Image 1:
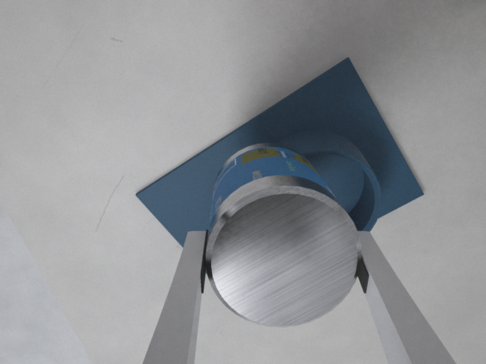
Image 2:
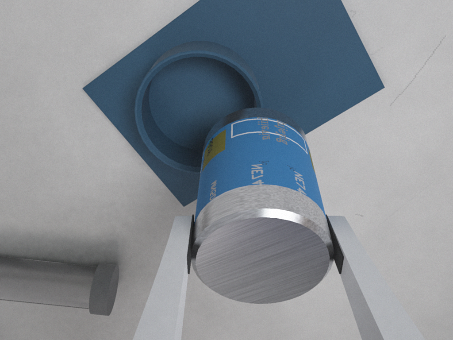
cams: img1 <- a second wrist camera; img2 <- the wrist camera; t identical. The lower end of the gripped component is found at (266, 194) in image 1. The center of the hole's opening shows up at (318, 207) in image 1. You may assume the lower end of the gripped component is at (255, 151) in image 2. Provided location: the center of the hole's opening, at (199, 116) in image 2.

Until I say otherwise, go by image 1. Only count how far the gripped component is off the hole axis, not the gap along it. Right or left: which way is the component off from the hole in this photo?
It's off to the left.

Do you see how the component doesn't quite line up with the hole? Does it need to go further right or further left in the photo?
It needs to go further right.

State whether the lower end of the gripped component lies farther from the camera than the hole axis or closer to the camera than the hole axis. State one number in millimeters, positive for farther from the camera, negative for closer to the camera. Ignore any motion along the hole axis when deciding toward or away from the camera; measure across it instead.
-20.8

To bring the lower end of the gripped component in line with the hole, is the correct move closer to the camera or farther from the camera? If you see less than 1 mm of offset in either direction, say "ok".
Farther

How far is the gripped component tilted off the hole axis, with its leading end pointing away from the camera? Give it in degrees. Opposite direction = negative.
+9.8

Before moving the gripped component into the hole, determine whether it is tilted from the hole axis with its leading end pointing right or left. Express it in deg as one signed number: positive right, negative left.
-3.9

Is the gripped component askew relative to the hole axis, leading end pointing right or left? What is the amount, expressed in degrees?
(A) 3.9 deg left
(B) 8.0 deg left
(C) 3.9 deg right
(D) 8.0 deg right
A
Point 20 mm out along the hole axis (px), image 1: (325, 228)
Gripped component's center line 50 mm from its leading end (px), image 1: (277, 235)
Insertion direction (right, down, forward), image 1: [0.00, -0.46, 0.89]
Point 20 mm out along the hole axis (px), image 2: (196, 131)
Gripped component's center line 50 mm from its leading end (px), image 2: (259, 221)
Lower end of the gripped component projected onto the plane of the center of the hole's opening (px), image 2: (253, 142)
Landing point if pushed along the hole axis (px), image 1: (265, 183)
